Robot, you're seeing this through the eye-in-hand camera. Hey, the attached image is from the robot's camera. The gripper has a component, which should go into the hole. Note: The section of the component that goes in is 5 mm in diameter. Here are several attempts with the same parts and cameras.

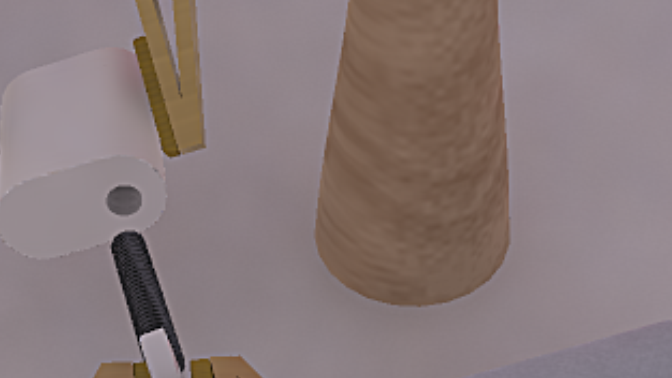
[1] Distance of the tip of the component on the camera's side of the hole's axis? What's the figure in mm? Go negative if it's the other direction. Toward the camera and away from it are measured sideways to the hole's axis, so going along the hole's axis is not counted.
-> 0.0
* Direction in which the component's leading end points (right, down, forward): [-0.16, -0.57, 0.81]

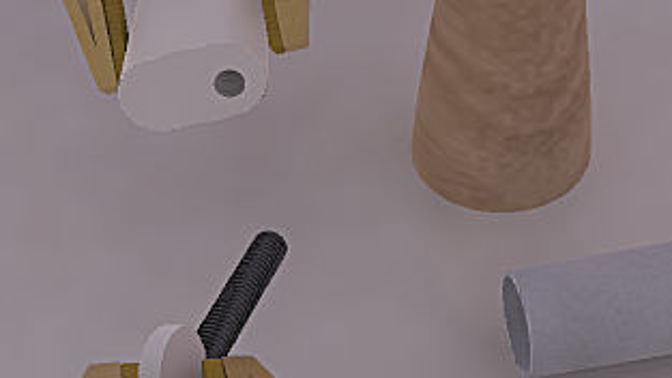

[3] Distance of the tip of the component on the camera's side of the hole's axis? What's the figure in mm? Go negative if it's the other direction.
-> 4.0
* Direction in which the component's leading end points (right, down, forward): [0.41, -0.56, 0.72]

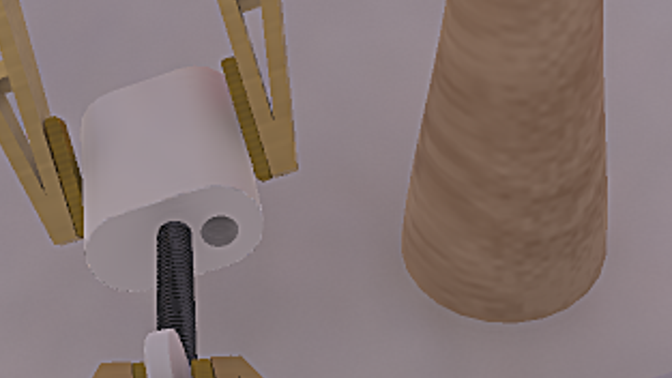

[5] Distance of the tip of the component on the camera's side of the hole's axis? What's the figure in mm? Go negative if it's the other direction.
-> 1.7
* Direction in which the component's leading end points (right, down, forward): [0.03, -0.61, 0.79]

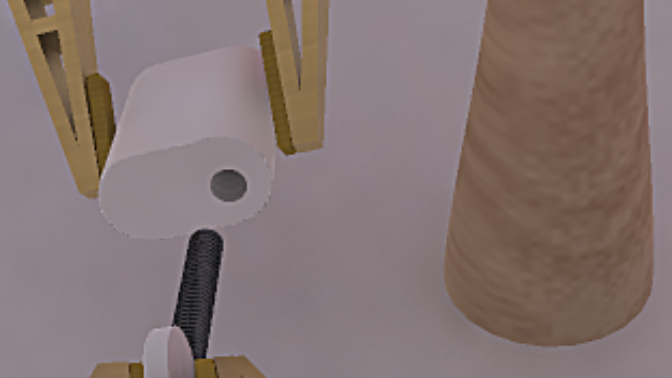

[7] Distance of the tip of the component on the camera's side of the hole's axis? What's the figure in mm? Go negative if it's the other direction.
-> -3.9
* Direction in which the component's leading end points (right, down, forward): [0.16, -0.57, 0.81]

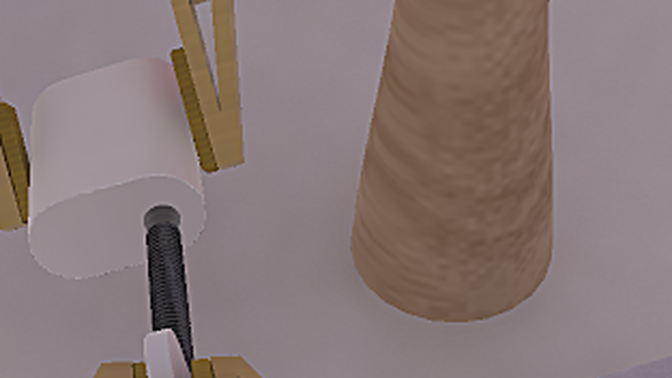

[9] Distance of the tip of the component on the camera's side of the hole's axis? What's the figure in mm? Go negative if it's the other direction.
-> 0.0
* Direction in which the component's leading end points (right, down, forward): [-0.02, -0.60, 0.80]

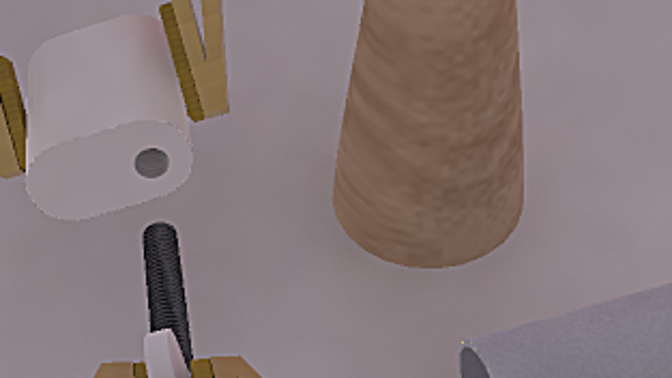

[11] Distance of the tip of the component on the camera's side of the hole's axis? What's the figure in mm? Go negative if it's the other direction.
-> 0.0
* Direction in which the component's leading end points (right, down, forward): [-0.03, -0.60, 0.80]

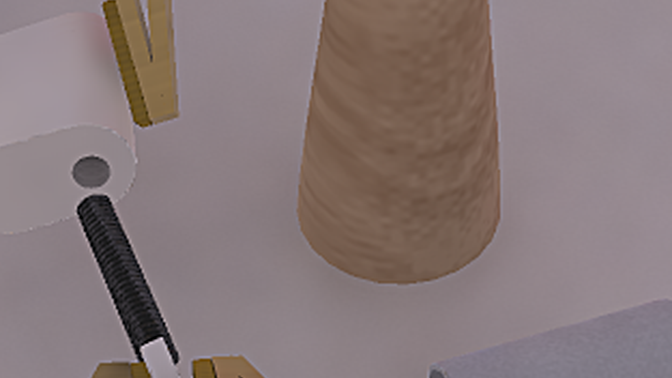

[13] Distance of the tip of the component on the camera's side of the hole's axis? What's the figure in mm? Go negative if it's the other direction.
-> -1.2
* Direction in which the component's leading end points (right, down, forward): [-0.31, -0.73, 0.61]

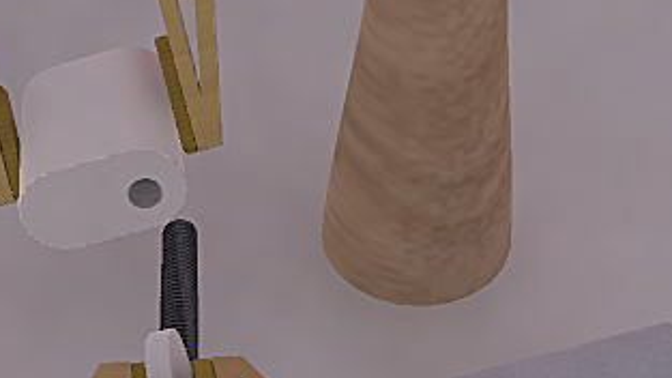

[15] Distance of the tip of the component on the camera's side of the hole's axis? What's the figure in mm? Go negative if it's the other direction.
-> 3.6
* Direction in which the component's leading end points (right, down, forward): [0.05, -0.62, 0.79]
